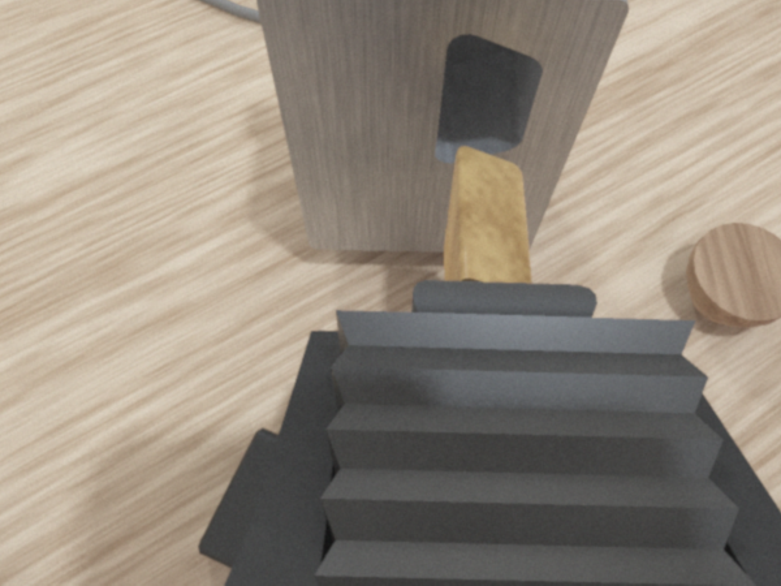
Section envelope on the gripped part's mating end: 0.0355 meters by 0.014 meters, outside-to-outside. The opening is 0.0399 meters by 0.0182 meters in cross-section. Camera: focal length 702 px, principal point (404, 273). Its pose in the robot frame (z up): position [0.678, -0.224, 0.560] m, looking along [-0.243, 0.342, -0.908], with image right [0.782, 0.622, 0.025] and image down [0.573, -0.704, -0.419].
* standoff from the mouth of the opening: 10 mm
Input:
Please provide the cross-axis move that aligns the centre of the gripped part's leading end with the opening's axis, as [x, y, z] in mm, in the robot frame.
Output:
[-0.8, -0.6, 18.3]
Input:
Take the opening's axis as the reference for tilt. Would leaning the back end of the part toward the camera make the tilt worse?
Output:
Yes
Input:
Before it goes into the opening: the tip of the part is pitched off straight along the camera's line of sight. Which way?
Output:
Away from the lens
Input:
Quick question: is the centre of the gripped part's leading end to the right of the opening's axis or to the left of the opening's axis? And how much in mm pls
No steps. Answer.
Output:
2 mm left
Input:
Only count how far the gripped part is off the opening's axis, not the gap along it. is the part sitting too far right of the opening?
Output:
no
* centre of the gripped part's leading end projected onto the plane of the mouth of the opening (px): (479, 159)
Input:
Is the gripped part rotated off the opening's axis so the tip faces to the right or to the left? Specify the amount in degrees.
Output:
0.6° left
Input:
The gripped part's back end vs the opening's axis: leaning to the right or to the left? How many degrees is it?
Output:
0.6° right
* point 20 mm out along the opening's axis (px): (489, 194)
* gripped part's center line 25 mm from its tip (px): (486, 300)
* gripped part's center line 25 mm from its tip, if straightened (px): (485, 307)
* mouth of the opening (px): (486, 107)
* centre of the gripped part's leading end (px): (481, 200)
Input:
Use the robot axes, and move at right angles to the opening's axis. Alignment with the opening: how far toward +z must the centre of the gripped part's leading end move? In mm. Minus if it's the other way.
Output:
18
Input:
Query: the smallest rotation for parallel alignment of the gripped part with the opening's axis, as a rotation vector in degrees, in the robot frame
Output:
[6, 4, 0]
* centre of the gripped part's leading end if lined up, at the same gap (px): (488, 151)
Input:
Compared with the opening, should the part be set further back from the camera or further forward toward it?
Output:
Further forward
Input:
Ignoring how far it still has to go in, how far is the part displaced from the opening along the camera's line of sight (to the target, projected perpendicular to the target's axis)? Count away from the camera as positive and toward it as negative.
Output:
+18 mm
